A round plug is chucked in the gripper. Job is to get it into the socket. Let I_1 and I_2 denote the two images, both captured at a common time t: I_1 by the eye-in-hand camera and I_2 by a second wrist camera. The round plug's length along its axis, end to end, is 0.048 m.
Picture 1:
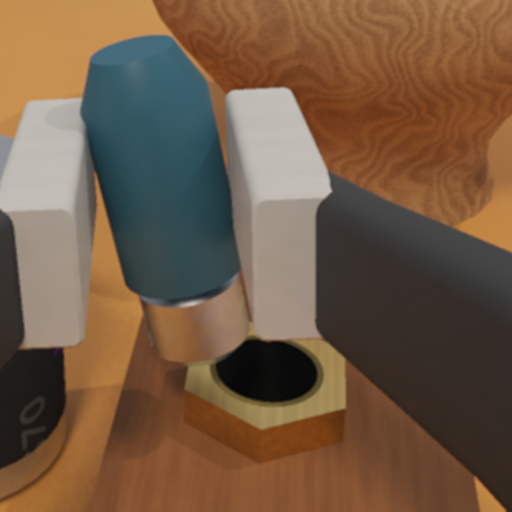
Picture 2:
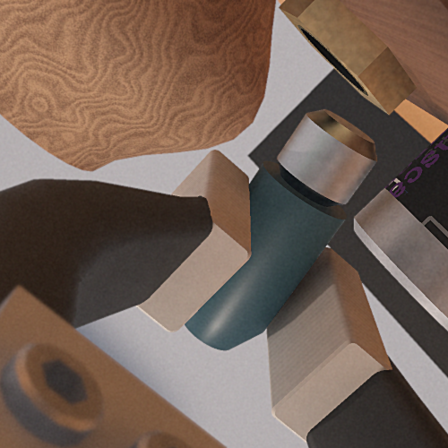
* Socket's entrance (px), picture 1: [266, 369]
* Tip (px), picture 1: [202, 345]
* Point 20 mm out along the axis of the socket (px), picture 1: [272, 260]
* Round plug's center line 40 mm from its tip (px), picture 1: [145, 104]
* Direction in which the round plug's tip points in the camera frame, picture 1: [0.24, 0.91, 0.33]
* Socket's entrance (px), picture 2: [332, 60]
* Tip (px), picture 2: [349, 125]
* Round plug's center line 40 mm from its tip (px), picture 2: [229, 297]
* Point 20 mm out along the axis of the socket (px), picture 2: [252, 141]
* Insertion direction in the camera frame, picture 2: [0.69, -0.69, -0.20]
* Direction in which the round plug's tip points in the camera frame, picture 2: [0.52, -0.80, -0.31]
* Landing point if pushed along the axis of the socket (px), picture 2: [374, 101]
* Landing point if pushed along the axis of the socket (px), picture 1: [202, 377]
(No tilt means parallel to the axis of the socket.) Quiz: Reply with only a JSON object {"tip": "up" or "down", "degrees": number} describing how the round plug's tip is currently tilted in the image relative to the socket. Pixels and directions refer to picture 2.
{"tip": "up", "degrees": 11}
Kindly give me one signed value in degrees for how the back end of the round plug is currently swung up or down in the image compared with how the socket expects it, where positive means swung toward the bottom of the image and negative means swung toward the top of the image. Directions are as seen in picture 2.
+11°
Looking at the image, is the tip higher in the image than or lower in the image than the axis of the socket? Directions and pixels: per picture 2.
Lower
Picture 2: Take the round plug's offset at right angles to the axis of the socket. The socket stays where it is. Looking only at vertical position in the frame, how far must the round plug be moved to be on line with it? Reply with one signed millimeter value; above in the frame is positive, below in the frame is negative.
+10 mm
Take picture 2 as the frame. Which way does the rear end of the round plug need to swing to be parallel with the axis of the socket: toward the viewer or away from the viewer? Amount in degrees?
Toward, 7°
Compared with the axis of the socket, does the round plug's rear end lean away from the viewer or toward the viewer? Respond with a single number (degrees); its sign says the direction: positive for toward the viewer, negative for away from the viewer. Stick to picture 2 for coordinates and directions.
-7
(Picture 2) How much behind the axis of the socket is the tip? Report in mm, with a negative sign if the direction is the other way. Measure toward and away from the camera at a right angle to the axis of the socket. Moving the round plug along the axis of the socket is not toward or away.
0
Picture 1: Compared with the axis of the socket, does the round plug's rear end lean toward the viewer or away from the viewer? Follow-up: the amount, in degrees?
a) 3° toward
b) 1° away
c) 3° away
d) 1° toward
c
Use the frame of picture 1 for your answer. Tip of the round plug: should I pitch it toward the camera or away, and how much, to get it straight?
Away, 3°
